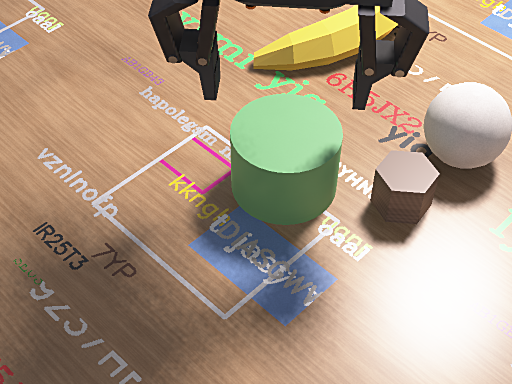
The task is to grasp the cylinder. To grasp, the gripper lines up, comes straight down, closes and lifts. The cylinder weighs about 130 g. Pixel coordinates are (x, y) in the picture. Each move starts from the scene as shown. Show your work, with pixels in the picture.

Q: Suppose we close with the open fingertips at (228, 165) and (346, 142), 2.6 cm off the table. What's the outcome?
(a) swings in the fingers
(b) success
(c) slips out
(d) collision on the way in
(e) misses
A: Way in: clear.
The fingers overlap it by 1.9 cm from their tips.
Width at the pads: 6.3 cm
Once gripped, the pads press on it head-on.
Weight: about 130 g
Center of mass: (285, 158), 0.1 cm horizontally from the middle of where it's gripped
The pads can hold that.
Answer: b

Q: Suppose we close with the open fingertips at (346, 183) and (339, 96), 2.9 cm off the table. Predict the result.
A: Way in: clear.
The fingers overlap it by 1.6 cm from their tips.
They only catch its edge, so the first finger pushes it aside.
Answer: A finger catches its edge, and pushes it aside.

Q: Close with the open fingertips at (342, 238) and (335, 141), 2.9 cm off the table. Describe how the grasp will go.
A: Way in: a finger hits the cylinder at (340, 122).
Answer: A finger hits the cylinder on the way in.

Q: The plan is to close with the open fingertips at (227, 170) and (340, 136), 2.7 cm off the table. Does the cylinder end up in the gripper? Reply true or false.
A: Way in: clear.
The fingers overlap it by 1.8 cm from their tips.
Width at the pads: 6.3 cm
Once gripped, the pads press on it head-on.
Weight: about 130 g
Center of mass: (285, 158), 0.0 cm horizontally from the middle of where it's gripped
The pads can hold that.
Answer: true

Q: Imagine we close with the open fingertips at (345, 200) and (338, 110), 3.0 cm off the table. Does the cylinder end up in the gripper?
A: Way in: clear.
The fingers overlap it by 1.4 cm from their tips.
They meet a corner or a slope.
That's too steep for friction to hold.
Answer: No.
